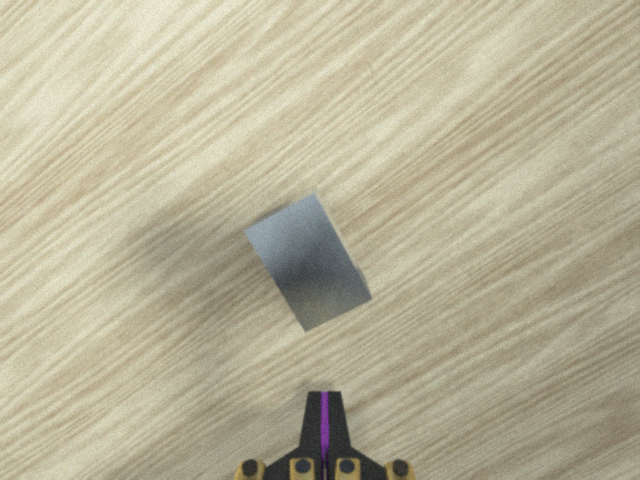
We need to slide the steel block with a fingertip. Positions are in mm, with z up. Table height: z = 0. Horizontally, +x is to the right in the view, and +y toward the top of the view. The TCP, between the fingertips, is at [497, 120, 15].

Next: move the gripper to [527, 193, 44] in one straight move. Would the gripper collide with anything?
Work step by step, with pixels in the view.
Path of the gripper's tip: [324, 417] to [438, 257]
Height above the table: 15 mm to 44 mm
Nothing is in the way.
Answer: No

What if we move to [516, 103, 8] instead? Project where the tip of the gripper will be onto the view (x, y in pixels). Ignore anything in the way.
[372, 440]

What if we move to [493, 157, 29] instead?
[314, 348]

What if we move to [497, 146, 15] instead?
[324, 356]

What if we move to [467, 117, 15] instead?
[249, 423]

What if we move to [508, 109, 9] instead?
[353, 431]

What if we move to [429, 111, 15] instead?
[153, 436]
